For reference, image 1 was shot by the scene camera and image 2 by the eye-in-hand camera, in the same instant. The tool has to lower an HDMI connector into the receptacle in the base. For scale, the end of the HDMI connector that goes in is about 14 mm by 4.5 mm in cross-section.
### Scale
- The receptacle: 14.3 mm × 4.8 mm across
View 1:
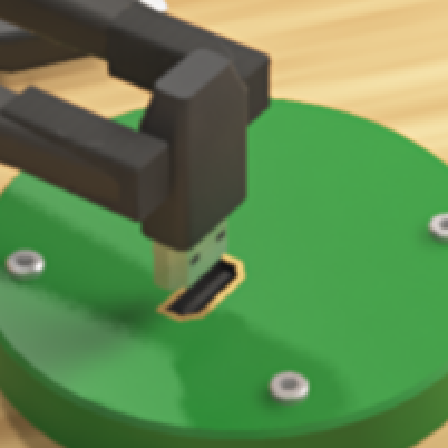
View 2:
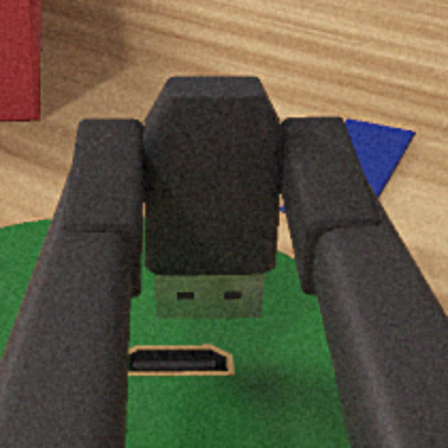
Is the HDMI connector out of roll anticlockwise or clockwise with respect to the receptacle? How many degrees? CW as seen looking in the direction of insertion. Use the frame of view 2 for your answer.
0 degrees

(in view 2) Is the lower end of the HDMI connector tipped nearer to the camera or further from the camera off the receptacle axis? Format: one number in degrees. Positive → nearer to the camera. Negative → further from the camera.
0

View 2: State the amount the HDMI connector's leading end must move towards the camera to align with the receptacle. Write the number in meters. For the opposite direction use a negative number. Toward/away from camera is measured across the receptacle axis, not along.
0.001

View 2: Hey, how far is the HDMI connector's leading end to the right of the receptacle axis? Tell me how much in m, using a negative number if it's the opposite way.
0.004
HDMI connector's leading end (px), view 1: (195, 264)
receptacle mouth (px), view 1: (205, 289)
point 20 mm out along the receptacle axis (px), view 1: (204, 182)
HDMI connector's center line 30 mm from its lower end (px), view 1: (193, 97)
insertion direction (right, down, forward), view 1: [0.01, 0.82, 0.57]
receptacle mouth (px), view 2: (174, 360)
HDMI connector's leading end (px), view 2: (207, 309)
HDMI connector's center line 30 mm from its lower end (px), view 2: (213, 117)
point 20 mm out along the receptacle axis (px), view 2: (176, 246)
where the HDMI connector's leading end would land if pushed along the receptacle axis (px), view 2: (206, 354)
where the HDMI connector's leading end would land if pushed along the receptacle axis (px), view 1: (195, 308)

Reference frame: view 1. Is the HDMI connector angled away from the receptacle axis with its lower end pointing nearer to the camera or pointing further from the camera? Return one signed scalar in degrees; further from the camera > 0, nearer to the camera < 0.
0

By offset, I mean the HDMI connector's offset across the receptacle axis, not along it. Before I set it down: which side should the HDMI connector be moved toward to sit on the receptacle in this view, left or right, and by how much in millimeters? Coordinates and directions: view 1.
Right, 2 millimeters

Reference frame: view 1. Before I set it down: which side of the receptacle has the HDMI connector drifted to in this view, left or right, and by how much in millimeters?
Left, 2 millimeters
